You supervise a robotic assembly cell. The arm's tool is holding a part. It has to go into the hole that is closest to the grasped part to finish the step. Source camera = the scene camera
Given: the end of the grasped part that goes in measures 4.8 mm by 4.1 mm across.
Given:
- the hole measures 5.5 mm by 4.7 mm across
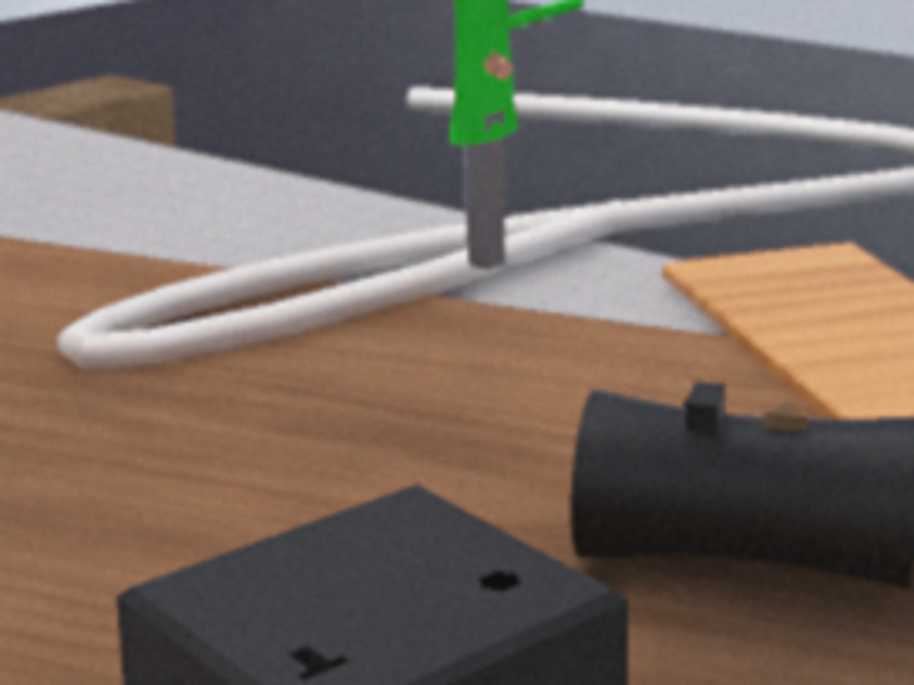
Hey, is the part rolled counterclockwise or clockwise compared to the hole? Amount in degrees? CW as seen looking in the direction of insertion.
Hard to tell from this view: probably between 19° clockwise and 17° counterclockwise. I'd look again from closer, or from another side.
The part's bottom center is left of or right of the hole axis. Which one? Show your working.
Bottom at x=486, y=259, hole at x=499, y=581
Gap along the axis ≈ 42.7 mm
Pushed straight in, it lands at x=490, y=605
Its miss has a component of 9.8 px left
Scale that way ≈ 8.48 px/mm
Offset = 9.8 / 8.48 = 1.2 mm
=> left
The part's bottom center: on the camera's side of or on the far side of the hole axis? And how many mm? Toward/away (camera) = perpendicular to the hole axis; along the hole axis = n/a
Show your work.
Bottom at x=486, y=259, hole at x=499, y=581
Gap along the axis ≈ 42.7 mm
Pushed straight in, it lands at x=490, y=605
Its miss has a component of 24.5 px towards the camera
Scale that way ≈ 4.18 px/mm
Offset = 24.5 / 4.18 = 5.9 mm
=> camera's side, 5.9 mm
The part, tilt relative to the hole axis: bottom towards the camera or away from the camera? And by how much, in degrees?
away, 12°
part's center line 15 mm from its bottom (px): x=484, y=138
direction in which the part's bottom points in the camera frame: [-0.03, 0.88, 0.47]
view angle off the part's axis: 59°
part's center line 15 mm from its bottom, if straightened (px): x=484, y=127
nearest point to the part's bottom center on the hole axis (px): x=496, y=243
